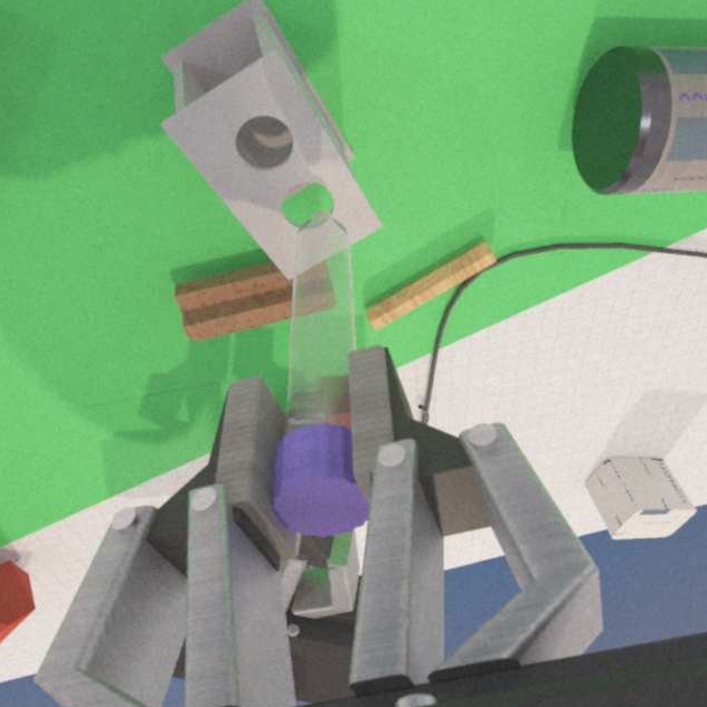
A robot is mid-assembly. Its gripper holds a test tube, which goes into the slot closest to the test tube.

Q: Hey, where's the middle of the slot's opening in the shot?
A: x=308, y=205

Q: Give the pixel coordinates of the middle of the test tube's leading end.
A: x=322, y=215

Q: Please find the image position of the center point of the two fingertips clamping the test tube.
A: x=322, y=398

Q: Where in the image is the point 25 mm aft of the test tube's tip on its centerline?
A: x=322, y=264

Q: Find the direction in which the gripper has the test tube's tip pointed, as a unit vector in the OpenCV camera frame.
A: [-0.08, -0.72, 0.69]

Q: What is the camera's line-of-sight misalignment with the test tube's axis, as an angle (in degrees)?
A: 30.1

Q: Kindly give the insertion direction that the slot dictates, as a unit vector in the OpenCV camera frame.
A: [-0.24, -0.72, 0.65]

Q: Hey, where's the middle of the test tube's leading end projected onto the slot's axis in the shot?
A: x=311, y=219

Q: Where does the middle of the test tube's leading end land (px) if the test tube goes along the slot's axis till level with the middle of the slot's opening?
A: x=318, y=202

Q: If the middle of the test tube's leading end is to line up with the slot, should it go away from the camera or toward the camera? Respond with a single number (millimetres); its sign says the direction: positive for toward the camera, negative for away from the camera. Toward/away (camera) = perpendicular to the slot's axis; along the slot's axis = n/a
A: -0.2

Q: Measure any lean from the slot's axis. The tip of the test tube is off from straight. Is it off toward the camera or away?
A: away

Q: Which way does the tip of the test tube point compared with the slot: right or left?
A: Right
